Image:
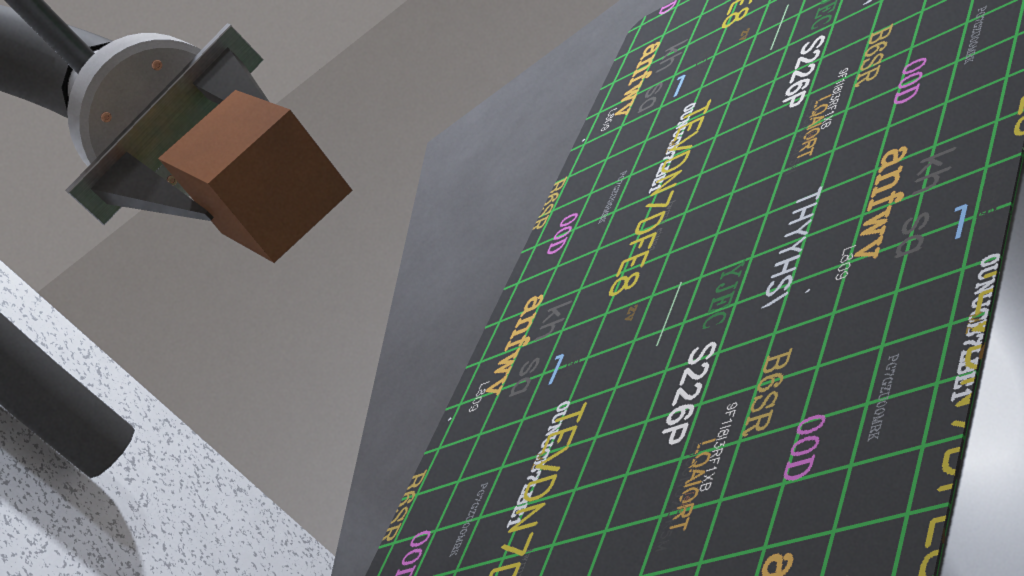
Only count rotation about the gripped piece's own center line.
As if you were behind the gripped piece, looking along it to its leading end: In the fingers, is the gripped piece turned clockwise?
no
